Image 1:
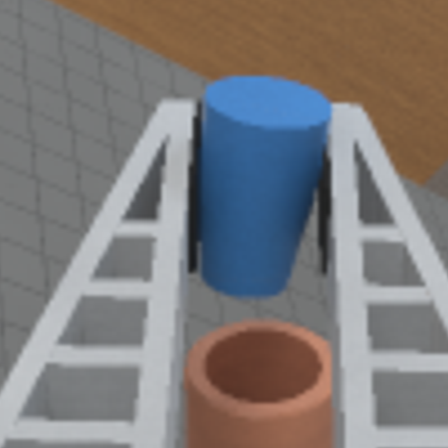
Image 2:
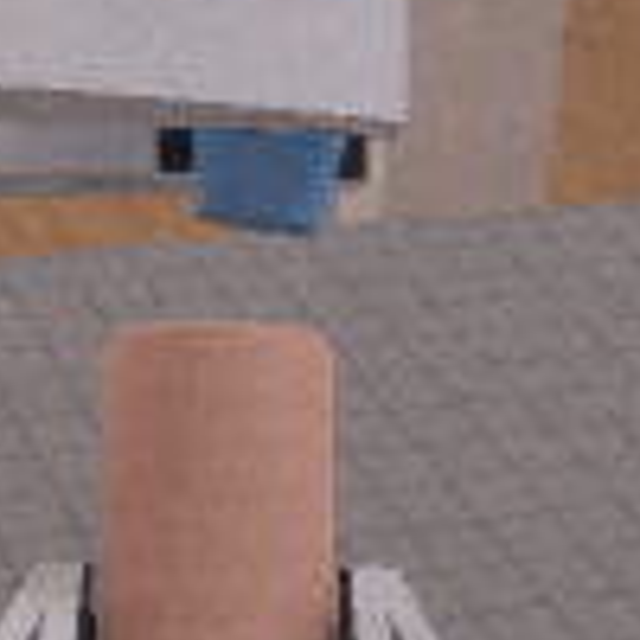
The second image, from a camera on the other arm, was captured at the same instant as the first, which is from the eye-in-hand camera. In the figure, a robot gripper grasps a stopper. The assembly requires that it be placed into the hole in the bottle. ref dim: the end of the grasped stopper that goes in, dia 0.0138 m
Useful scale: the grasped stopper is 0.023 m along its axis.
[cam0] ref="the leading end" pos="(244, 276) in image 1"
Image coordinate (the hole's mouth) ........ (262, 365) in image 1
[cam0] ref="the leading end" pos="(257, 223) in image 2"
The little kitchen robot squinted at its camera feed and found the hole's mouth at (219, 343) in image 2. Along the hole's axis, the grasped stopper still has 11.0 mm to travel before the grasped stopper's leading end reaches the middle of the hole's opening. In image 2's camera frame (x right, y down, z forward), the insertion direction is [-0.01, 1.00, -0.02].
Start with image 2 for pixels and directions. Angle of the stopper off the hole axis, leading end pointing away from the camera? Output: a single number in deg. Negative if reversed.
6

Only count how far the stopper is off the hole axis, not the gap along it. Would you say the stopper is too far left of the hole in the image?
No

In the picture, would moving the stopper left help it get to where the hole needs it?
Yes

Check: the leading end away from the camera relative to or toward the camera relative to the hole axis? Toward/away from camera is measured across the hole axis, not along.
Away

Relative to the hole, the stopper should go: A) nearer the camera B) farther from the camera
A
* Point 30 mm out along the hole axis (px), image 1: (267, 154)
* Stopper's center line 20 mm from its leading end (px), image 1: (265, 123)
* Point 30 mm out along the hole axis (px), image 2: (224, 2)
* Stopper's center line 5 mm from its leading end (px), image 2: (265, 167)
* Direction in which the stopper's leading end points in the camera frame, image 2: [-0.14, 0.99, 0.08]
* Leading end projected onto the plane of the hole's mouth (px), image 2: (255, 349)
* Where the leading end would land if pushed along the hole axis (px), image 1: (243, 347)

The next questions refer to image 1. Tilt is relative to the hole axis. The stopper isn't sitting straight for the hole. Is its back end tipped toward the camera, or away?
Away
